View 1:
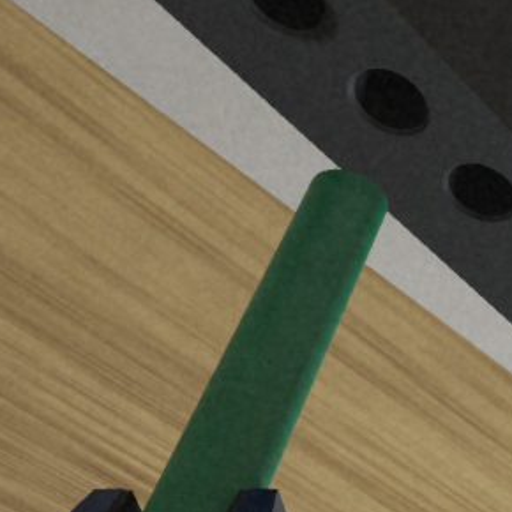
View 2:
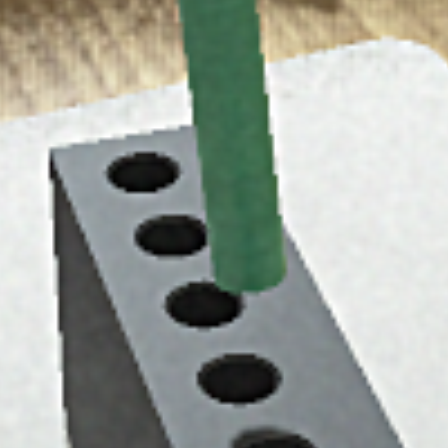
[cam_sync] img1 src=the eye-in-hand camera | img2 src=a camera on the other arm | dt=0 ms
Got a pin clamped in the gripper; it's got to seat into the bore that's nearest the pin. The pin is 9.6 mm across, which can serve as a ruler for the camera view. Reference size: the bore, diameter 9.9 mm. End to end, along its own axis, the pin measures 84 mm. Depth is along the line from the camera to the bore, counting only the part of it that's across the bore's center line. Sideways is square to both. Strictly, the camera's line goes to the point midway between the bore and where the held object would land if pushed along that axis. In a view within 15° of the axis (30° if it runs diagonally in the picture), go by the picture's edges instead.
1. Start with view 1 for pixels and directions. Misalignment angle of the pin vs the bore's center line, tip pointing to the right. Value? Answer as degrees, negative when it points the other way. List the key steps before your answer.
Tip at [349, 197]
30 mm back along its center line: [259, 388]
If it were straight, that would be at [230, 385]
The difference has a component of 26.4 px to the right
At about 10.03 px/mm, that's 26.4 / 10.03 = 2.6 mm
Its rear end leans asin(2.6 / 30) = 5° that way, so its tip points to the left
=> -5
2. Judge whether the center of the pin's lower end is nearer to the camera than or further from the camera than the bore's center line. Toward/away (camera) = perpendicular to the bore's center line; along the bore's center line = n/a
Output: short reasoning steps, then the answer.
View 1: tip at [349, 197], bore at [388, 102]
View 2: tip at [250, 273], bore at [239, 378]
Let g be the gap along the axis, d the offset away from view 1's camera, and s the offset to the right in view 1
s ≈ 2.2 mm
In view 1 it looks 12.7 mm out along the axis: 0.72 g + 0.69 d - 0.01 s = 12.7
In view 2 it looks 1.5 mm across the axis (right is positive): 0.82 d - 0.57 s = 1.5
Solving: g = 14.5 mm, d = 3.4 mm
=> further
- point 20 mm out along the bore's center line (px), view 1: [322, 204]
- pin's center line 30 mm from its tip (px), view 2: [225, 71]
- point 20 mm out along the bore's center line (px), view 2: [238, 254]
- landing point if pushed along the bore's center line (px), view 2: [250, 361]
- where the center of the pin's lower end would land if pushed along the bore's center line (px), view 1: [394, 126]
